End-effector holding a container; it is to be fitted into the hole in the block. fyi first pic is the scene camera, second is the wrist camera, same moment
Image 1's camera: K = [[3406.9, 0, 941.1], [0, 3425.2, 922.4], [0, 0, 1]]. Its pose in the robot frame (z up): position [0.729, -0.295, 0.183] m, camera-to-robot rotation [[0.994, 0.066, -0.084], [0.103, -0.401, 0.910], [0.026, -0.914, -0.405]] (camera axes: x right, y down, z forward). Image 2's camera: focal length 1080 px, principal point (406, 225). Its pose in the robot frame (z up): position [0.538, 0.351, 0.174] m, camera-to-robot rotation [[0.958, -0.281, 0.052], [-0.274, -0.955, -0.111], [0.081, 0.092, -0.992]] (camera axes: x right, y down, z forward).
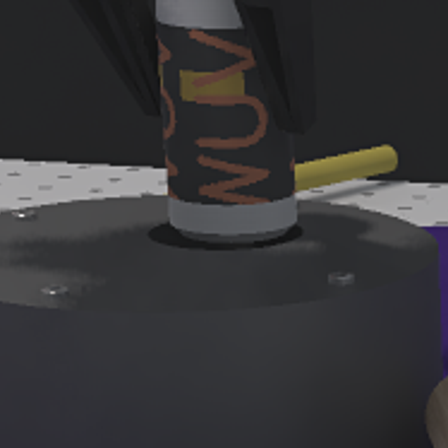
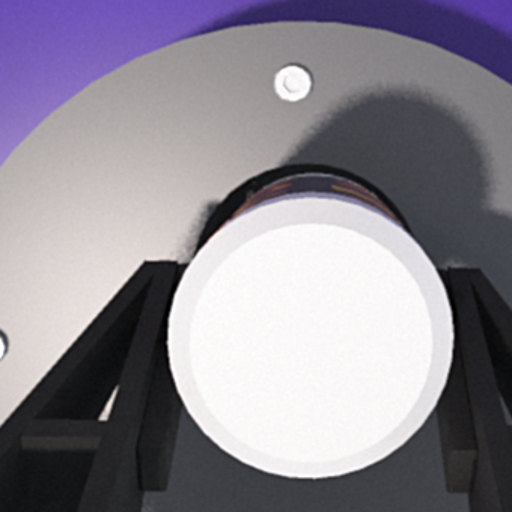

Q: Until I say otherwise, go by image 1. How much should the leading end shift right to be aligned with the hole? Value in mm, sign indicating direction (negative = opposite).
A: -2
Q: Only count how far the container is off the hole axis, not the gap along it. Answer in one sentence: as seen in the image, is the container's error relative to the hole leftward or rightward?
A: Its error is rightward.
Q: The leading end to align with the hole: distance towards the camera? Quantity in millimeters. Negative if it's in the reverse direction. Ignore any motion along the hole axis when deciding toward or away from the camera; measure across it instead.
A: 1
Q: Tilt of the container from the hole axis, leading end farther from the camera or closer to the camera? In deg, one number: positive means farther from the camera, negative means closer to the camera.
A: 0
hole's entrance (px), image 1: (225, 232)
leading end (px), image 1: (234, 230)
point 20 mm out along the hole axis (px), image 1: (219, 126)
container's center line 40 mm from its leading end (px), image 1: (221, 15)
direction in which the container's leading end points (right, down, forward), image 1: [-0.03, 0.91, 0.40]
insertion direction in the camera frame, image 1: [-0.03, 0.91, 0.41]
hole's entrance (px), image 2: (307, 277)
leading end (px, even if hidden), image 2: (314, 266)
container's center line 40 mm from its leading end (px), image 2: (312, 323)
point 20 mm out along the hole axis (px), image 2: (305, 303)
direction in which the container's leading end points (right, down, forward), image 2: [-0.08, -0.09, 0.99]
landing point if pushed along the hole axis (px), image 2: (314, 266)
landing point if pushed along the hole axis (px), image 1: (234, 231)
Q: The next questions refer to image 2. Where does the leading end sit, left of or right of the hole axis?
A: right
